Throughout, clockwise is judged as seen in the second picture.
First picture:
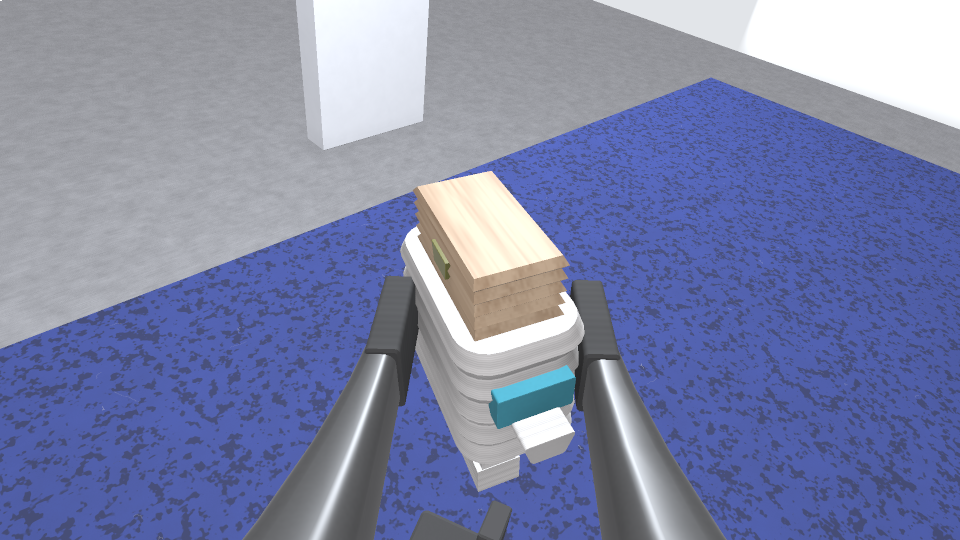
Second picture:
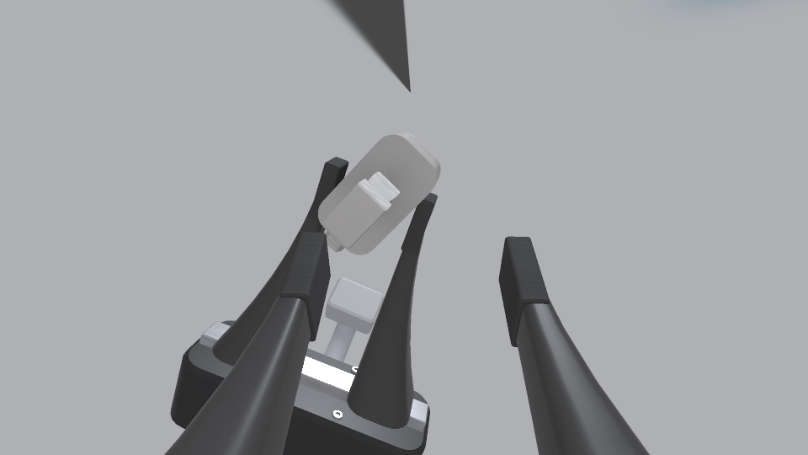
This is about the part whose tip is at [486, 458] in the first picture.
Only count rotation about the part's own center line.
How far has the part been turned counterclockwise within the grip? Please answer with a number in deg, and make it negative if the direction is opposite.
-23.8
